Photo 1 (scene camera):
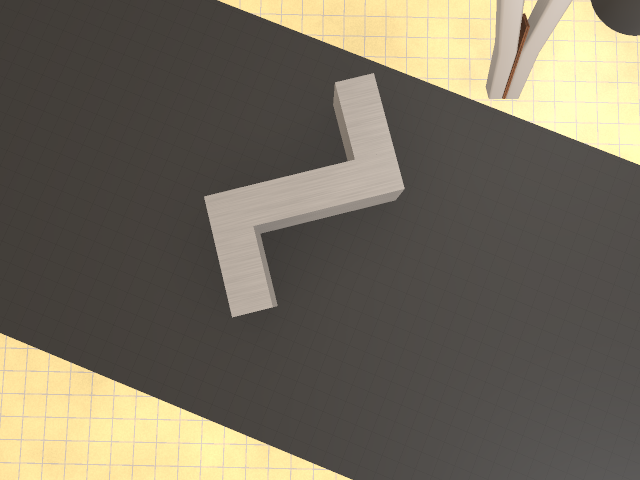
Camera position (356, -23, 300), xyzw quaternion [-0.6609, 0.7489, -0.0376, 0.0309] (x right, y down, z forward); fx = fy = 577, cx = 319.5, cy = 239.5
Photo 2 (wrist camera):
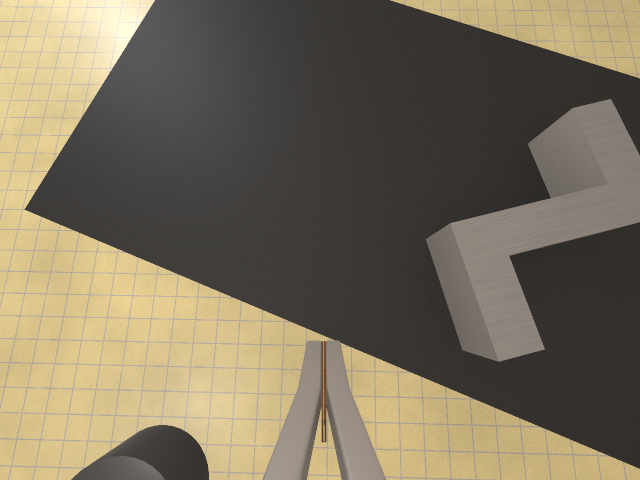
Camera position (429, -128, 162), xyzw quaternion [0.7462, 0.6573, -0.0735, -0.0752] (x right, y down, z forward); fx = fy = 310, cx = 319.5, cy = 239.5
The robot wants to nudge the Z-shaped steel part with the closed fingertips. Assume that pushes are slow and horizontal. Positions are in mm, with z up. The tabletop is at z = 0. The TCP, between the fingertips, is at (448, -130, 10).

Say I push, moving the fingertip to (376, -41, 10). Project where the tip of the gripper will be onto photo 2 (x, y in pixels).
(475, 182)

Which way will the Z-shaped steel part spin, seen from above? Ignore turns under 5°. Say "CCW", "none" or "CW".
CW

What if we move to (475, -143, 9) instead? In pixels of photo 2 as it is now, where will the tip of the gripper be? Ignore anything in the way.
(303, 416)
